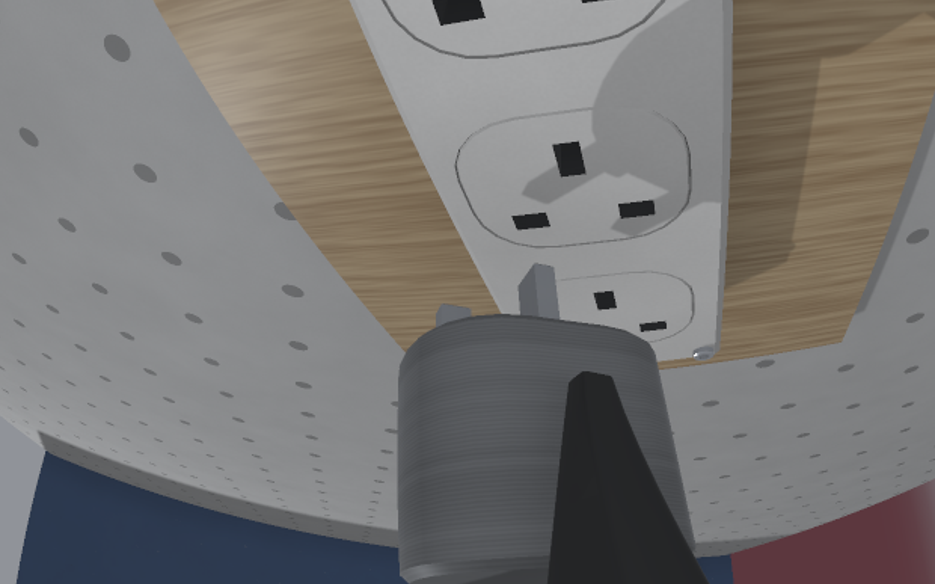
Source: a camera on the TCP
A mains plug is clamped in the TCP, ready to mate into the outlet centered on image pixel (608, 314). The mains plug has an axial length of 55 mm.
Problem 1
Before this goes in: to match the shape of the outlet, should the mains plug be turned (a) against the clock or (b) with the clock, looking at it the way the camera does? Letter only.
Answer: a

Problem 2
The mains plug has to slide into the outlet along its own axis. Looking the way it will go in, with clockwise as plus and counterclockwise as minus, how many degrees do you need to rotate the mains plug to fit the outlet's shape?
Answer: -35°

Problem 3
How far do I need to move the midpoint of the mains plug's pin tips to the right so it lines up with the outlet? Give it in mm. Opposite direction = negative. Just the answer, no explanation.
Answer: 19.7

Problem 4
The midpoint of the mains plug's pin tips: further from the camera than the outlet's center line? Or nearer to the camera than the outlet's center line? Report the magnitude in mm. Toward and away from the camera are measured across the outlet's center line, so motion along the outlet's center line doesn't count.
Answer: 36.8 mm nearer

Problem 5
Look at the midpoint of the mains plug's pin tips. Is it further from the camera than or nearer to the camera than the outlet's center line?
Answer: Nearer
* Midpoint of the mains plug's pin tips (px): [520, 294]
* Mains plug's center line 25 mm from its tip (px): [531, 412]
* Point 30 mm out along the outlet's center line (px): [615, 422]
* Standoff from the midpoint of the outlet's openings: 15.4 mm
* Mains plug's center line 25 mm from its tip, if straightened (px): [517, 413]
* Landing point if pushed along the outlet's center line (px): [523, 232]
